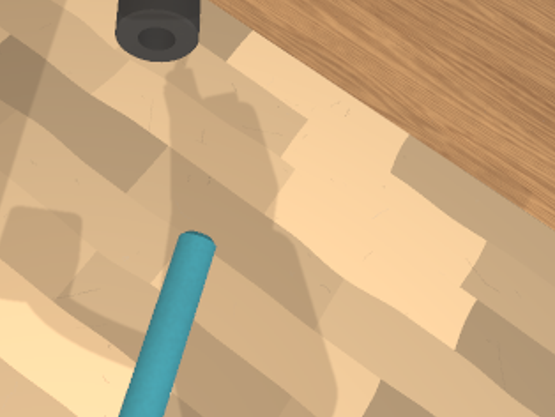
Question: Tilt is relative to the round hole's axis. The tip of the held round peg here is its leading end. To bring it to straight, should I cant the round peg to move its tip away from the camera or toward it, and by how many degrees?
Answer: Tip toward the camera, 2°
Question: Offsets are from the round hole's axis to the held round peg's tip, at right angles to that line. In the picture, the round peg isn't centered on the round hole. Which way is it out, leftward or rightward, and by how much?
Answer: Rightward, 8.9 mm
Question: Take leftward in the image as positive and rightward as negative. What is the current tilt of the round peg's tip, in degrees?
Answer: -15°
